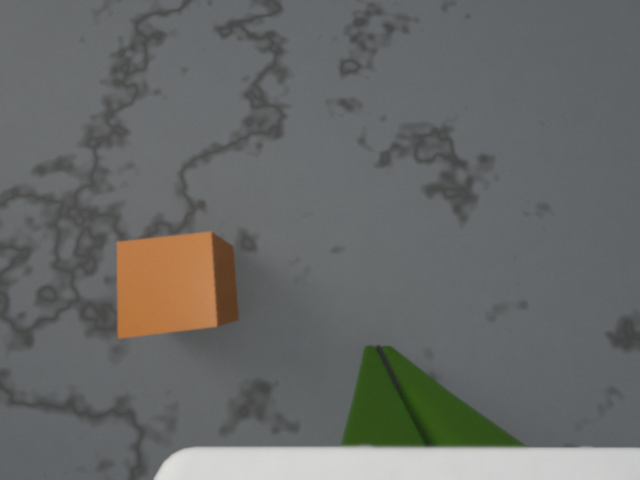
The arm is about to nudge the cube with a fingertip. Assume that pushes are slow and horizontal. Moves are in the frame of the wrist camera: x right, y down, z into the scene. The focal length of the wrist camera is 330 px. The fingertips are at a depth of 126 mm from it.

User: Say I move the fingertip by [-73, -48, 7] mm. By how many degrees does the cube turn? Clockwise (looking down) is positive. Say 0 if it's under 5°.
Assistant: -28

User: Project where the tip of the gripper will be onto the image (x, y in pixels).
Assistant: [194, 229]

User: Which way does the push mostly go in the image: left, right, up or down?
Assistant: left

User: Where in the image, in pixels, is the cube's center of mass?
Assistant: [184, 285]

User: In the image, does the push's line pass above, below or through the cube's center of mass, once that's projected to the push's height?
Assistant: Above it

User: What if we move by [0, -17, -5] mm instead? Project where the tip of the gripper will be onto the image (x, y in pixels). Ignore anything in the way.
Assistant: [380, 311]

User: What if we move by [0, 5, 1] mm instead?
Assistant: [377, 366]
